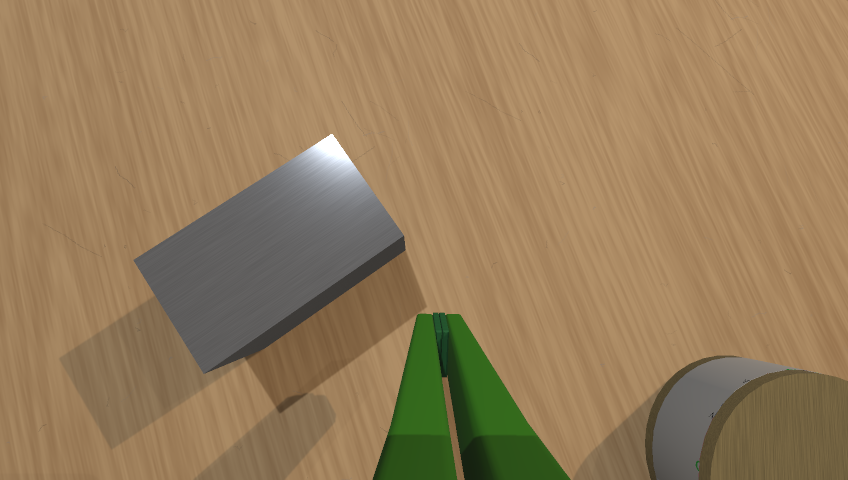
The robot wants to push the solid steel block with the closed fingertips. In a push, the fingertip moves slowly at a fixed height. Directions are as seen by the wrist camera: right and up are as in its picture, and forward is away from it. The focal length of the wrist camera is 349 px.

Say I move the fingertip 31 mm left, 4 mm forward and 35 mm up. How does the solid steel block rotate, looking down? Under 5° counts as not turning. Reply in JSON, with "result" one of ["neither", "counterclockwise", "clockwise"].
{"result": "counterclockwise"}
